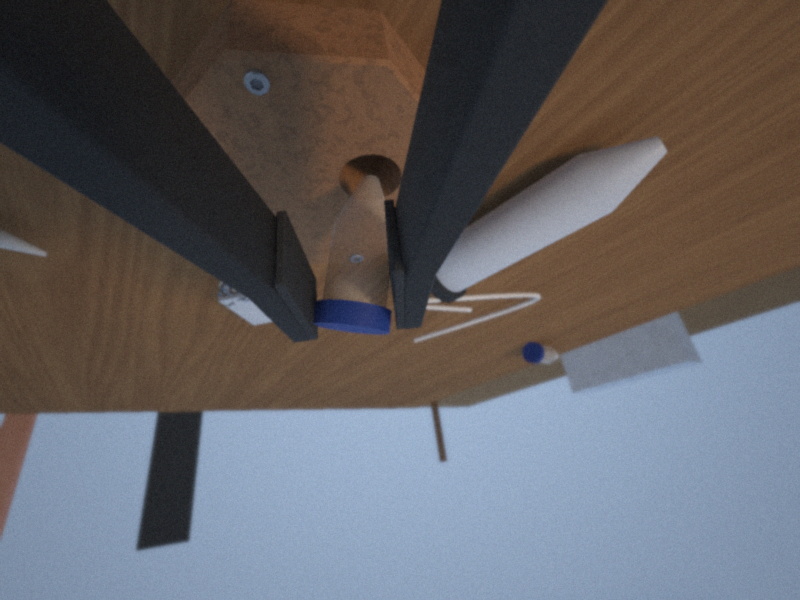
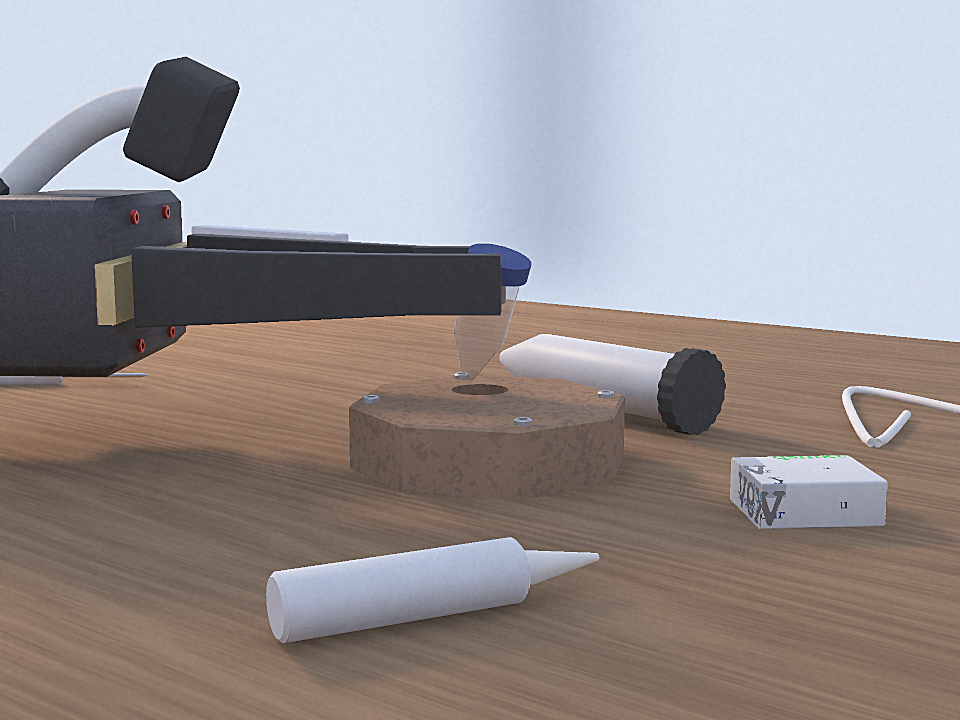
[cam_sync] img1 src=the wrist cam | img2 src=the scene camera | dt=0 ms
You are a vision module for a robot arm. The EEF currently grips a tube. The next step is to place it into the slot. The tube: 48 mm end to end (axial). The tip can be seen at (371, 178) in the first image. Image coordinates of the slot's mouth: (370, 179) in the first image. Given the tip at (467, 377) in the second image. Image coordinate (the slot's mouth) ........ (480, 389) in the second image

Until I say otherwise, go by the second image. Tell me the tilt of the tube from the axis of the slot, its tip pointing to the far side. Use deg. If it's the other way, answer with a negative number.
15
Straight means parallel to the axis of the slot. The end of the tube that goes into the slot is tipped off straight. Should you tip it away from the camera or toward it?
toward
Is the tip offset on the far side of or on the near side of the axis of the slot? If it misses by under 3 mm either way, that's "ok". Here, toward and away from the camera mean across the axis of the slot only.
ok
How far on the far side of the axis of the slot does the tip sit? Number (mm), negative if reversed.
0.5
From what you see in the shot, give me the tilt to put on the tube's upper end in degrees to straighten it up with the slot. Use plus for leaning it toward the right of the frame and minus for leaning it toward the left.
-14°
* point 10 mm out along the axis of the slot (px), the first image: (373, 202)
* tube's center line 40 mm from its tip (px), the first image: (354, 302)
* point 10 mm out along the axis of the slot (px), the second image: (480, 362)
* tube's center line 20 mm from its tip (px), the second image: (481, 328)
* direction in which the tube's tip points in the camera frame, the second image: [-0.24, 0.88, 0.40]
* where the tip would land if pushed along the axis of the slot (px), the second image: (467, 389)
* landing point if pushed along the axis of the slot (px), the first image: (370, 168)
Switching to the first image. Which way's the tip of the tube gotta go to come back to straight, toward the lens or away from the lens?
Away
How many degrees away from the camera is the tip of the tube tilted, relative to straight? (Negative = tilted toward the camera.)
-15°
